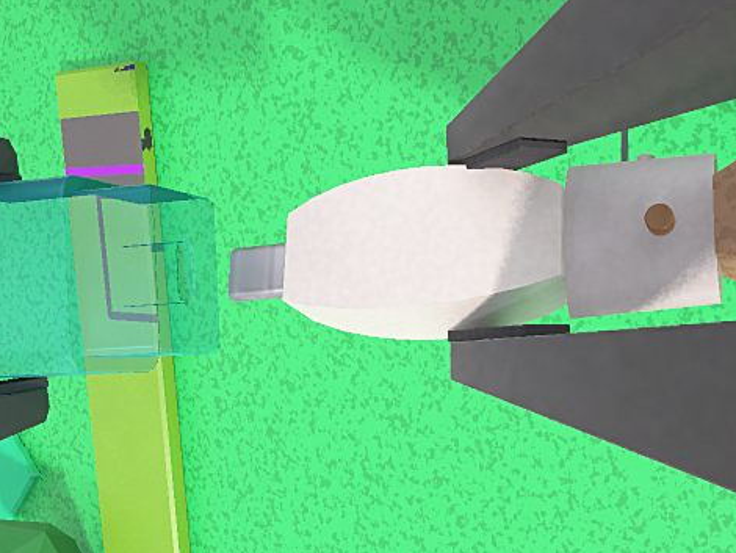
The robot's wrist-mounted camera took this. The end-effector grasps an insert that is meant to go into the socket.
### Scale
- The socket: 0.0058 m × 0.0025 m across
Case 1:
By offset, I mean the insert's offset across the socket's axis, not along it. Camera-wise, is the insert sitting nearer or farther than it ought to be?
farther
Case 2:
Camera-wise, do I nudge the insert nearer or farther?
nearer
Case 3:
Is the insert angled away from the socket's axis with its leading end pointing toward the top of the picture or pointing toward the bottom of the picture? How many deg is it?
Down, 1°
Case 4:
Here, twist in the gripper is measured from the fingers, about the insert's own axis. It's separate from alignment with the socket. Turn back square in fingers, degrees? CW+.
-15°
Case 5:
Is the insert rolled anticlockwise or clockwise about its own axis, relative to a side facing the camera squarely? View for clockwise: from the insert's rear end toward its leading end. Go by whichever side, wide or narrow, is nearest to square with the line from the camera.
Clockwise
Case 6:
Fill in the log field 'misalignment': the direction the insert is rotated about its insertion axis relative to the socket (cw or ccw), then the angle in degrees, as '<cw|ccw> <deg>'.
cw 15
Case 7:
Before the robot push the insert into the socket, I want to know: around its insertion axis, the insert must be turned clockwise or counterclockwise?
Counterclockwise
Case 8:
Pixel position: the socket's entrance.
(186, 271)
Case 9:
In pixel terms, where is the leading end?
(234, 275)
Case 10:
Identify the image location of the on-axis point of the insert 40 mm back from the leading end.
(659, 232)
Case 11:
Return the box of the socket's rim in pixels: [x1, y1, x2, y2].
[178, 241, 194, 302]
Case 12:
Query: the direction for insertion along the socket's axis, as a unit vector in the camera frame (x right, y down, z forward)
[-0.95, 0.04, 0.31]
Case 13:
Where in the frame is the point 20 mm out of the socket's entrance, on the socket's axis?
(383, 256)
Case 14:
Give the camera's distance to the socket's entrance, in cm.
11.7 cm
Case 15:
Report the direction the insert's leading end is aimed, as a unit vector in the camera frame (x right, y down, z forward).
[-0.95, 0.06, 0.31]
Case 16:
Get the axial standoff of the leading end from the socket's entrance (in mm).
4 mm
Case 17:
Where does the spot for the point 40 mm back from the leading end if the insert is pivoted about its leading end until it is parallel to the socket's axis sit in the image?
(659, 243)
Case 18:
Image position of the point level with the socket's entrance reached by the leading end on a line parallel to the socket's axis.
(192, 278)
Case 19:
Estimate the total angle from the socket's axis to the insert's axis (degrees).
1°
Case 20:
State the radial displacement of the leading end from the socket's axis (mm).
1 mm
